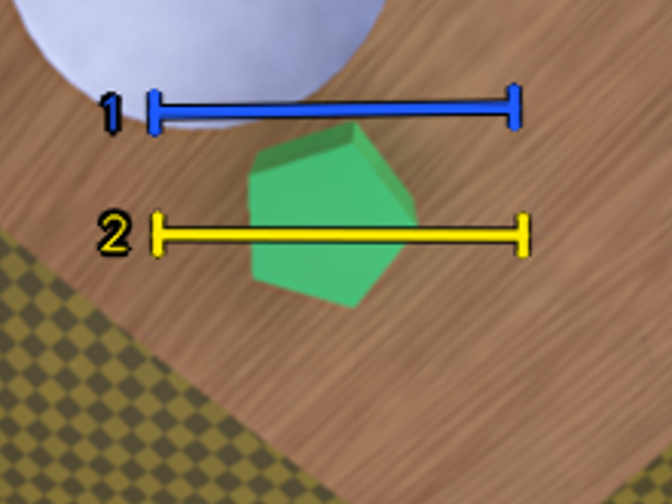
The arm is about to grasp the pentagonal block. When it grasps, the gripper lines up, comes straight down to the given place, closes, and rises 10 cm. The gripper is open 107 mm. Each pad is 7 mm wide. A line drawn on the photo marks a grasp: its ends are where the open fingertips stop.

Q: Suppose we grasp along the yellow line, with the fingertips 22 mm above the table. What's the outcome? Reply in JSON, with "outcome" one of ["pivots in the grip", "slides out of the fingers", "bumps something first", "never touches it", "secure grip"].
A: {"outcome": "secure grip"}
